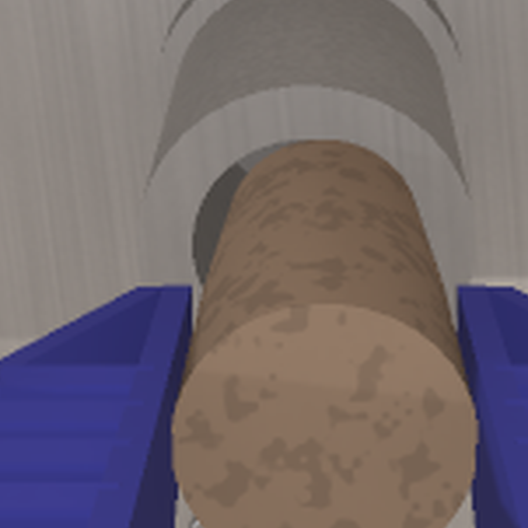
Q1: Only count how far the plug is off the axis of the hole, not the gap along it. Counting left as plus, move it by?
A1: 1.2 mm
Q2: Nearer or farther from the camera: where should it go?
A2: farther
